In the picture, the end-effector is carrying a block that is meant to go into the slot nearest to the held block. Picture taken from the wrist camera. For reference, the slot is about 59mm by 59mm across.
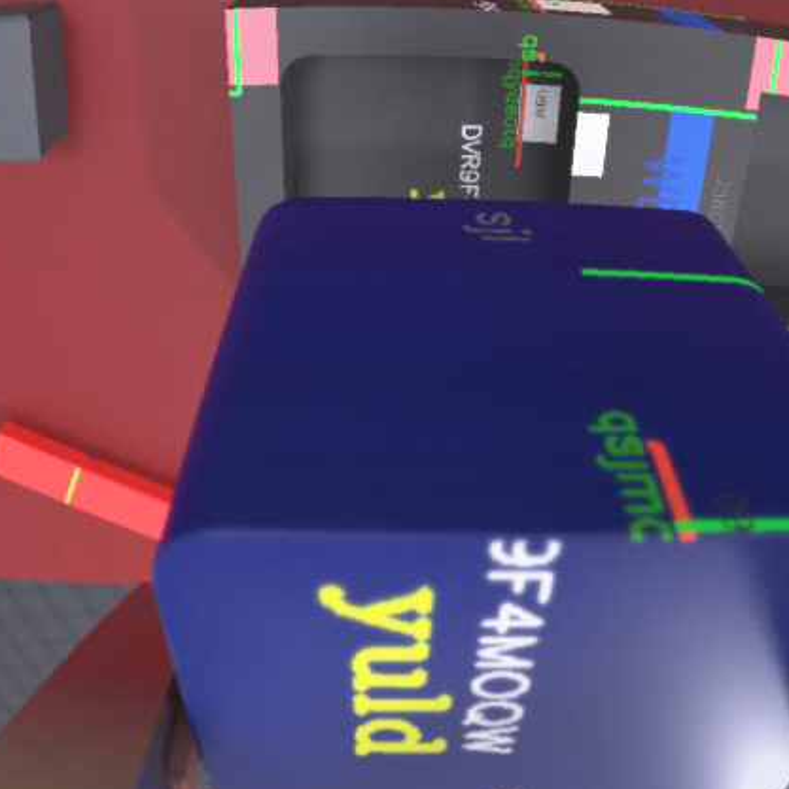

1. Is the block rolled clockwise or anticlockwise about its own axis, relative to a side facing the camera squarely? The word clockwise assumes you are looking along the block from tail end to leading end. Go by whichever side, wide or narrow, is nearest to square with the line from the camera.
Clockwise
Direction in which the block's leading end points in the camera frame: [0.01, -0.60, 0.80]
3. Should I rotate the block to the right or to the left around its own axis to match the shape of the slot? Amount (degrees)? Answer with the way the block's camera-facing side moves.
0 deg
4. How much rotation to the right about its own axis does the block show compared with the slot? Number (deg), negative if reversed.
0
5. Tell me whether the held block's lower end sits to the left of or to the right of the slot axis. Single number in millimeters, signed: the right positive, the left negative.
5.6
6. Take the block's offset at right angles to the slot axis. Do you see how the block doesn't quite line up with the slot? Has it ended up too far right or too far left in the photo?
It's ended up too far right.
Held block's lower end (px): (482, 399)
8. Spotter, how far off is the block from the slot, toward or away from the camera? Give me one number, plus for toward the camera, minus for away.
-1.1 mm
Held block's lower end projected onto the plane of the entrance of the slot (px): (455, 197)
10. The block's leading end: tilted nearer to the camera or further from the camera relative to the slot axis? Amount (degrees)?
0 deg
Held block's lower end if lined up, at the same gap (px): (440, 396)
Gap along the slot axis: 72.1 mm
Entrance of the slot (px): (427, 195)
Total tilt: 1 deg
